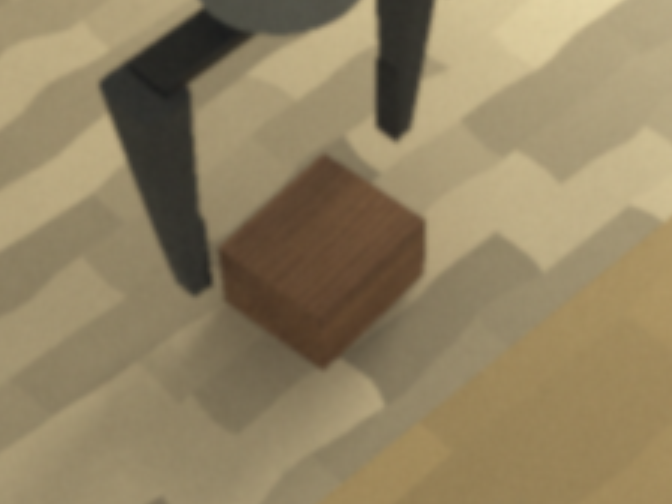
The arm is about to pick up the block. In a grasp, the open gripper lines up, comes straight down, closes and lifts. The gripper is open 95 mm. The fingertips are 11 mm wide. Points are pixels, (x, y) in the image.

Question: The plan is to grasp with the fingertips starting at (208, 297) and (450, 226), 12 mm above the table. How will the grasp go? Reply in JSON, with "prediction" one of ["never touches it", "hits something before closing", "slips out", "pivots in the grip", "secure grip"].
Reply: {"prediction": "secure grip"}
